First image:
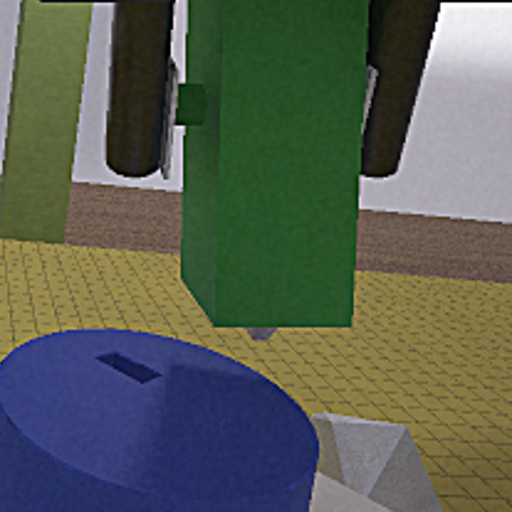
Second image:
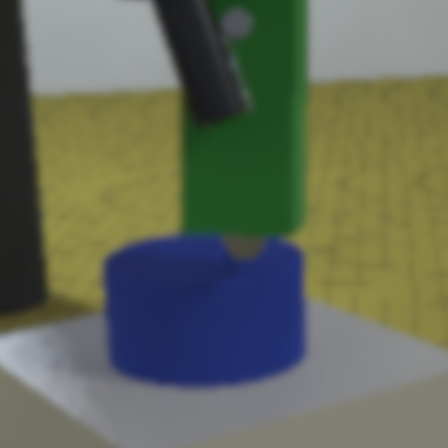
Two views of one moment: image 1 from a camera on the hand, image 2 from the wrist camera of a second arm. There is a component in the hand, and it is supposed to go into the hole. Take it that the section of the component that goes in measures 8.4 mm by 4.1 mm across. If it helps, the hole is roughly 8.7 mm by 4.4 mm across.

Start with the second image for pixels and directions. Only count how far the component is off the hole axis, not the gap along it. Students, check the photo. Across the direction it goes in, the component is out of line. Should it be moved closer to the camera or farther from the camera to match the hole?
Farther
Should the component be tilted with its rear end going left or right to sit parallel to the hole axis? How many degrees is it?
Left, 3°
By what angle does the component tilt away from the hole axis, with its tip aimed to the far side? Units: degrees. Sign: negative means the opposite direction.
-6
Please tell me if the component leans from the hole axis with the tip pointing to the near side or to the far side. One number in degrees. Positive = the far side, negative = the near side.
-6
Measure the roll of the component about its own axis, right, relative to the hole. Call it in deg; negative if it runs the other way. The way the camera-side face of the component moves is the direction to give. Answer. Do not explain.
-44
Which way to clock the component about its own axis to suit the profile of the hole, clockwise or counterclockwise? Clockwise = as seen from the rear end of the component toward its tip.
Counterclockwise
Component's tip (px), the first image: [256, 336]
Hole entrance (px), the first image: [127, 366]
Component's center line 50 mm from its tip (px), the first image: [268, 14]
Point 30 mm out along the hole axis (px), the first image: [155, 172]
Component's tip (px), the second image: [244, 257]
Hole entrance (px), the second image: [240, 254]
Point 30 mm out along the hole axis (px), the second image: [234, 116]
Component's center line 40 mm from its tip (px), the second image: [246, 53]
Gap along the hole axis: 5 mm
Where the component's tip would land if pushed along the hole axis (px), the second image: [246, 281]
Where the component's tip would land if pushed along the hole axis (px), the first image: [251, 365]
